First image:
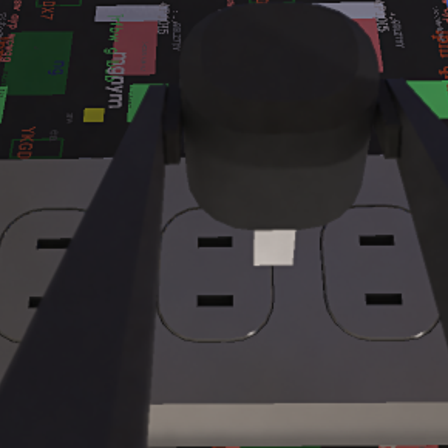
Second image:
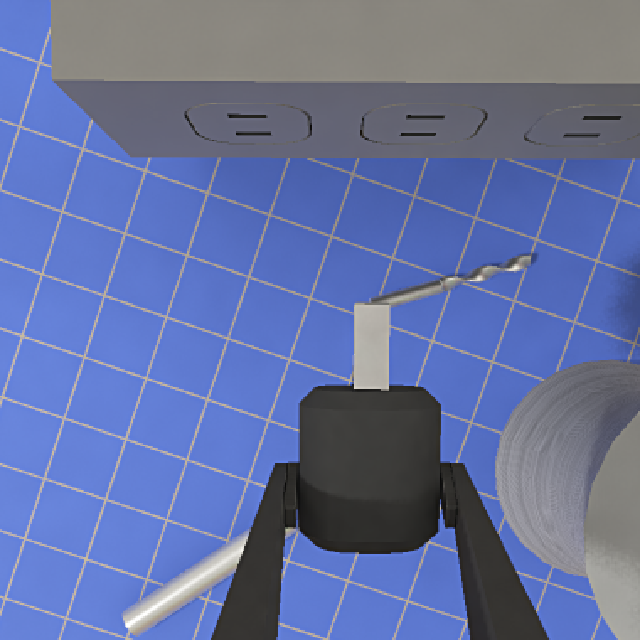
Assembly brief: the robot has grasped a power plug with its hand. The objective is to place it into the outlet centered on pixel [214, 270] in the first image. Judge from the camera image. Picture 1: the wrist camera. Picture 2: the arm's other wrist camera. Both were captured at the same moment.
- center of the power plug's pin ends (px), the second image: [370, 303]
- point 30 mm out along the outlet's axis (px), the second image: [420, 280]
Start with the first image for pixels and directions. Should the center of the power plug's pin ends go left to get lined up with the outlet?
yes
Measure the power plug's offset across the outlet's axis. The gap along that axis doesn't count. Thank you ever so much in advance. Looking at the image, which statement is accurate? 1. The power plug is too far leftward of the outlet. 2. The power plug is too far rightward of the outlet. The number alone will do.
2
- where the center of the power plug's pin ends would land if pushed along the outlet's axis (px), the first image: [267, 313]
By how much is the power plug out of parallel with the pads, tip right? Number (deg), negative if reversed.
0
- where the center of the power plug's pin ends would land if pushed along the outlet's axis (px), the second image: [371, 112]
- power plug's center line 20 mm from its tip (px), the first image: [274, 159]
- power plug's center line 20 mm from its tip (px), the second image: [369, 409]
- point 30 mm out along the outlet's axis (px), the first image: [210, 195]
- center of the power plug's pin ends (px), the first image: [270, 227]
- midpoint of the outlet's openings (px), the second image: [421, 126]
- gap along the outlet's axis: 35.0 mm
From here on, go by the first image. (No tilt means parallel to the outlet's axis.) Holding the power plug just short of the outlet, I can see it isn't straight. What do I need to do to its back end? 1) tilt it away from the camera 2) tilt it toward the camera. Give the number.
2
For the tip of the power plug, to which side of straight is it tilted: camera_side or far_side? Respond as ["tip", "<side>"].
["tip", "camera_side"]
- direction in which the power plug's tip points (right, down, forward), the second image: [0.01, -0.99, -0.10]
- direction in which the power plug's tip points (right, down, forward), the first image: [0.01, 0.69, 0.72]
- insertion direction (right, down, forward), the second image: [0.00, -1.00, -0.06]
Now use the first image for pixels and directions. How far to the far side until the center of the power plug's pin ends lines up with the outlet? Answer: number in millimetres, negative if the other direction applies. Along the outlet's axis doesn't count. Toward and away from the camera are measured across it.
8.9
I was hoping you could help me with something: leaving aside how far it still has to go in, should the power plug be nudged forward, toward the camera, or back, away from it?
back
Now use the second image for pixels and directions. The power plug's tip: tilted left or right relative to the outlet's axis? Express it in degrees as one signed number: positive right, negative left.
1
